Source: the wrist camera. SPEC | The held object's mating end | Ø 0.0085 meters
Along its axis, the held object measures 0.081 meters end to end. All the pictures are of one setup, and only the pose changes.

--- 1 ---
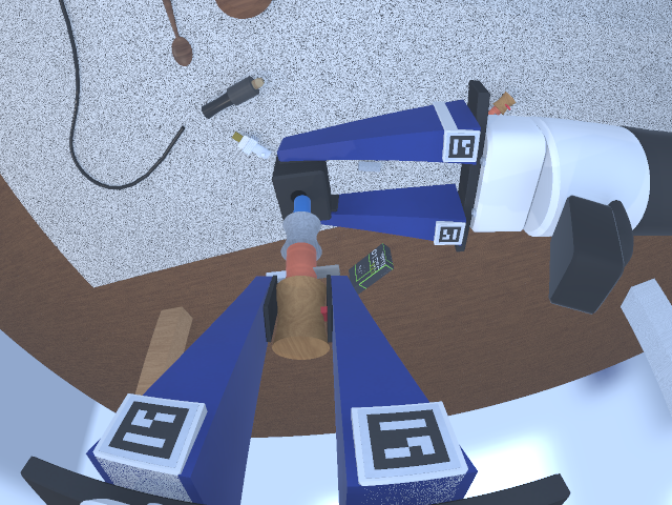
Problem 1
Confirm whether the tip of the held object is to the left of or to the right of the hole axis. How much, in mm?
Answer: 1.9 mm right
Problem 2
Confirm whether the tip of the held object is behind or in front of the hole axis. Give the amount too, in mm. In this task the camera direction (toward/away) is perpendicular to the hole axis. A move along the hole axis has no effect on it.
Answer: 0.0 mm
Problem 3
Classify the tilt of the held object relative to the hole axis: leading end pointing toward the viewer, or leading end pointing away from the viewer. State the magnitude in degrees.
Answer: 3° toward
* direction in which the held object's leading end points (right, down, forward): [-0.04, -0.76, 0.65]
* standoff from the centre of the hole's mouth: 2.9 mm

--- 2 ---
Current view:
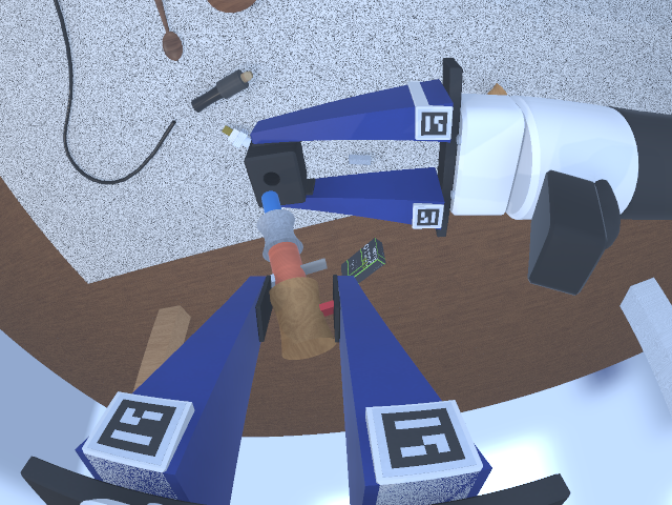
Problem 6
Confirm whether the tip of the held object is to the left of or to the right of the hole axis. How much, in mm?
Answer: 0.7 mm right
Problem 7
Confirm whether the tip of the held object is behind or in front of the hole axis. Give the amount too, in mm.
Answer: 3.7 mm behind
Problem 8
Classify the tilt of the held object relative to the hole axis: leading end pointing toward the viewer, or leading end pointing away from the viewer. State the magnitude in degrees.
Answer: 5° toward
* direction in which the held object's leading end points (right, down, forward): [-0.28, -0.79, 0.54]
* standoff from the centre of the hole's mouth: 10.0 mm

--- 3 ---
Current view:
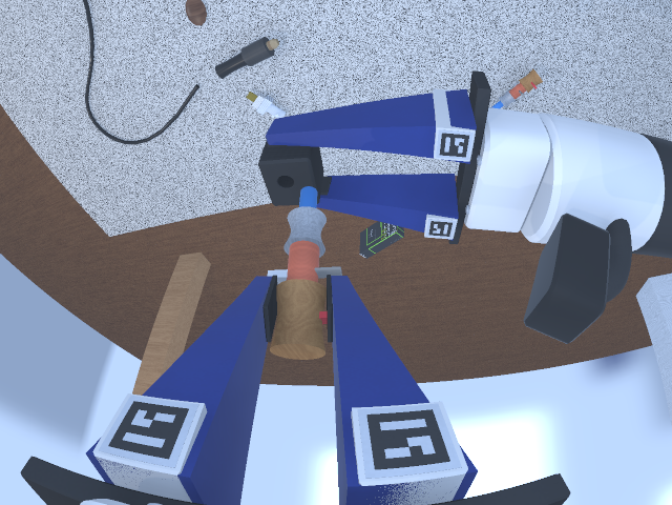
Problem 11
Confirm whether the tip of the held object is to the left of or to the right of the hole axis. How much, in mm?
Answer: 12.6 mm right
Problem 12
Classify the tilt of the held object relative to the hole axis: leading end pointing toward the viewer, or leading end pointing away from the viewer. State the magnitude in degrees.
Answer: 2° toward
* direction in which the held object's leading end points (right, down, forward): [0.02, -0.84, 0.55]
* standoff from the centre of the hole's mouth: 6.1 mm

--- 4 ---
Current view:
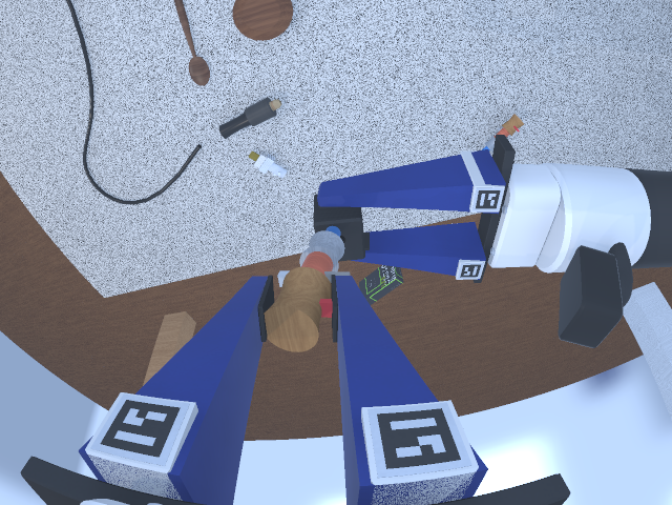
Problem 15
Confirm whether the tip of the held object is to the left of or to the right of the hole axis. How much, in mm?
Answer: 2.3 mm left
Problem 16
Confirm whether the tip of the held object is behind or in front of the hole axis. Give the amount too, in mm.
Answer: 7.7 mm in front
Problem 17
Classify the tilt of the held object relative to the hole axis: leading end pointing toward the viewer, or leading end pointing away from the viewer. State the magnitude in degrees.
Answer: 18° away
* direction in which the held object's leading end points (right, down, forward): [0.20, -0.47, 0.86]
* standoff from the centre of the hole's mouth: 1.6 mm

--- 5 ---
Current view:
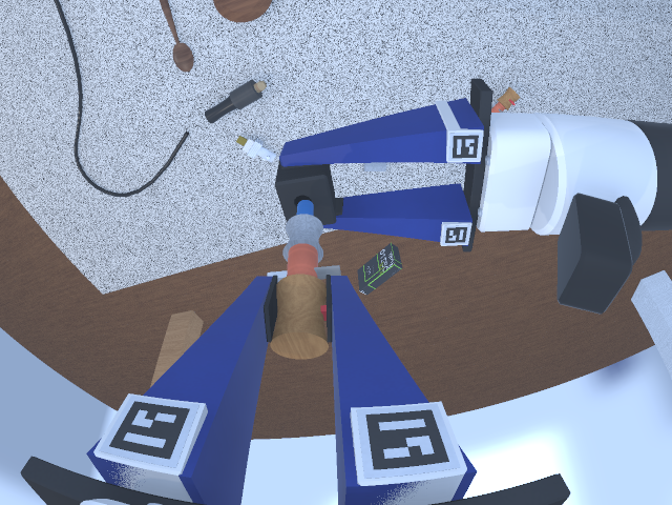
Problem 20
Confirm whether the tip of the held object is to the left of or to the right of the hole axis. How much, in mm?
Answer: 1.5 mm right
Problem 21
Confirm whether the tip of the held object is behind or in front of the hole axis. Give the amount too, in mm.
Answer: 2.0 mm behind
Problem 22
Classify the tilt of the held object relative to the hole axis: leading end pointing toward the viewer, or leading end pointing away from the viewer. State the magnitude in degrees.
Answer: 0°
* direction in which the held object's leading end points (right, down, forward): [-0.02, -0.72, 0.69]
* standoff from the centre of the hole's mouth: 0.1 mm
